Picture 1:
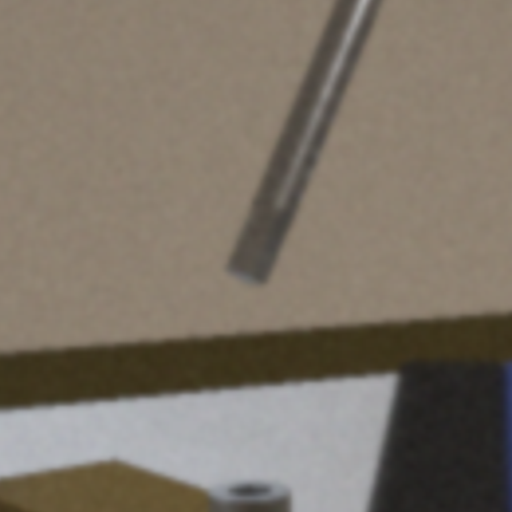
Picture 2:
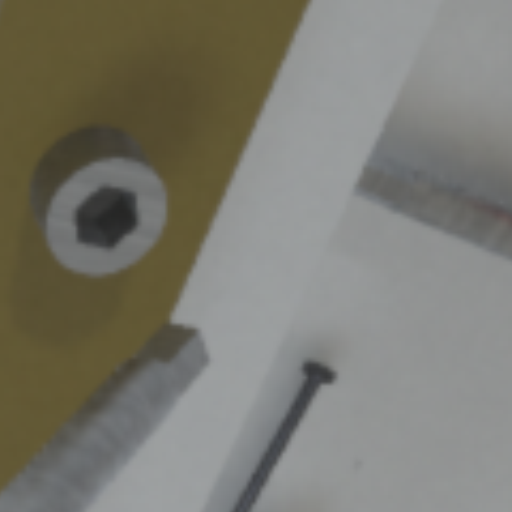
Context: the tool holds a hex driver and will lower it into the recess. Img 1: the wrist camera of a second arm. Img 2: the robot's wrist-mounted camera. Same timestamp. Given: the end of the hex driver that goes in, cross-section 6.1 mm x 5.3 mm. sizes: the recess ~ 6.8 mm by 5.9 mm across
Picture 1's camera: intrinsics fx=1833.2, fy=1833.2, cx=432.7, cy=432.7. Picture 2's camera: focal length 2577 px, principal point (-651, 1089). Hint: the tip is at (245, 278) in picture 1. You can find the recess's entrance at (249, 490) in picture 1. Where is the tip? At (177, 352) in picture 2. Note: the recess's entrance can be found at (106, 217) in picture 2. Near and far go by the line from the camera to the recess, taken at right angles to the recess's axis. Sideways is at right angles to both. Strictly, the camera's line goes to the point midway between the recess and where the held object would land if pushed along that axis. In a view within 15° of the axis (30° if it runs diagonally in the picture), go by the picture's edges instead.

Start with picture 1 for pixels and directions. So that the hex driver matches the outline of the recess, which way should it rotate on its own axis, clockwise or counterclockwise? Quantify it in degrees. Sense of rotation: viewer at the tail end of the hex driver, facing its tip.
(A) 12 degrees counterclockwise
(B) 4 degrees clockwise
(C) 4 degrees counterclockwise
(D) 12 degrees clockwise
D
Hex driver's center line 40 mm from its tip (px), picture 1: (351, 18)
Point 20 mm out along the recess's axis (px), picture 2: (154, 306)

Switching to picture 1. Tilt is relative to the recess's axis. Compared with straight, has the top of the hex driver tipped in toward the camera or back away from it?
It has tipped 21 degrees back away from the camera.

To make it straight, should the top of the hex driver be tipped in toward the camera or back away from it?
It should be tipped 21 degrees in toward the camera.

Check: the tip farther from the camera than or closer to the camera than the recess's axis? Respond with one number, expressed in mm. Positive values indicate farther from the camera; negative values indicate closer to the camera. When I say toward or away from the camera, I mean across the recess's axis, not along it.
0.1
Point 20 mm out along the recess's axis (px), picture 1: (246, 347)
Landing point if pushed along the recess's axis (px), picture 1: (249, 490)
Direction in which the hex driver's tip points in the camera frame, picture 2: [0.51, -0.53, 0.68]

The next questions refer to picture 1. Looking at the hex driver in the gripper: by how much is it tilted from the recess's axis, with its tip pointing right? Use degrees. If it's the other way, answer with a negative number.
-23
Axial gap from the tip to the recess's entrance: 29.5 mm
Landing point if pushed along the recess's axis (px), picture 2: (105, 218)
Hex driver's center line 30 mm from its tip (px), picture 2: (65, 478)

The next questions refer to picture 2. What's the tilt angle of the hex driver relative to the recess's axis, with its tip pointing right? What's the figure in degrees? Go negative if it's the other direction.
23
